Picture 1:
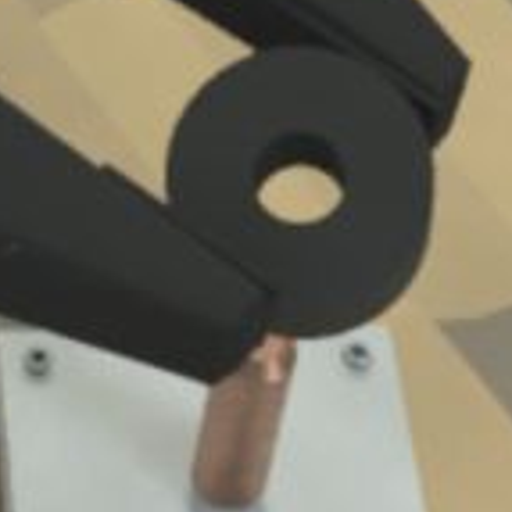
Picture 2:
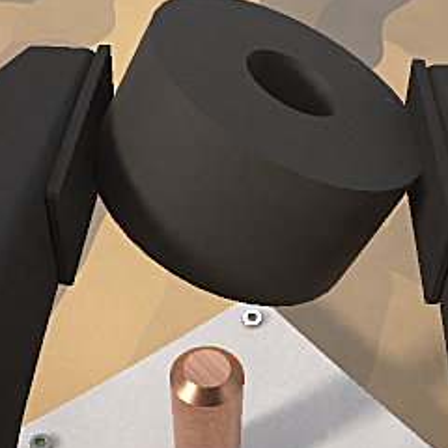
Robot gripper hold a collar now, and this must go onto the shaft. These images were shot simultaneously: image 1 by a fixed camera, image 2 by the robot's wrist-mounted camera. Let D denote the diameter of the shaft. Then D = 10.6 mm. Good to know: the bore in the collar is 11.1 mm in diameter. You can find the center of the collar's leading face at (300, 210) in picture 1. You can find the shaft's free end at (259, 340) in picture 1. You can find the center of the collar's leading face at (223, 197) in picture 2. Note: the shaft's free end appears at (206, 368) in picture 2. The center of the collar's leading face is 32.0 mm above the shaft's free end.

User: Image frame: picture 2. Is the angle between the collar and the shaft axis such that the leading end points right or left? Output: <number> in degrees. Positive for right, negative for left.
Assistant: -25
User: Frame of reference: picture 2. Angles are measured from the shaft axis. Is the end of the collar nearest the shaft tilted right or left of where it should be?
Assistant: left
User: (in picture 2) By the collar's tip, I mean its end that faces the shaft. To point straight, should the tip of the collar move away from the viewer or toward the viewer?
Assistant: away
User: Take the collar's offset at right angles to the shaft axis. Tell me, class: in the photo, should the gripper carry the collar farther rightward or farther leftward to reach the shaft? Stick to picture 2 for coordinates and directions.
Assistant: It should carry it farther leftward.
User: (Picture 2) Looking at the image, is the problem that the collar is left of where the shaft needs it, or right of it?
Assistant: It's right of it.
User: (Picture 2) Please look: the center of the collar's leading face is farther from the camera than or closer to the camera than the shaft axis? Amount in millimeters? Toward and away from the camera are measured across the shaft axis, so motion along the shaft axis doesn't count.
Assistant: 2 mm farther
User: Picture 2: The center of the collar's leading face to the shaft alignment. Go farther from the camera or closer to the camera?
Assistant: Closer
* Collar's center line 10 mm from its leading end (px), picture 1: (299, 191)
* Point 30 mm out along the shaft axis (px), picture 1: (290, 201)
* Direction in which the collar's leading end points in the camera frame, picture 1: [0.12, 0.40, 0.91]
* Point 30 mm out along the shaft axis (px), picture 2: (206, 224)
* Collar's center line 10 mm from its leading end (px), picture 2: (262, 132)
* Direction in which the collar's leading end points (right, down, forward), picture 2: [-0.43, 0.81, 0.40]
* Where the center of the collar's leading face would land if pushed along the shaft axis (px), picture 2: (220, 355)
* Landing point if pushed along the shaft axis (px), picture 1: (267, 358)
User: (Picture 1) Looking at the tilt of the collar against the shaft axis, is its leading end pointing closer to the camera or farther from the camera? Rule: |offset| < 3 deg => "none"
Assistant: Farther
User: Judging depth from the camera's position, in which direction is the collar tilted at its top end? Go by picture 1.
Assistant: Toward the camera's position
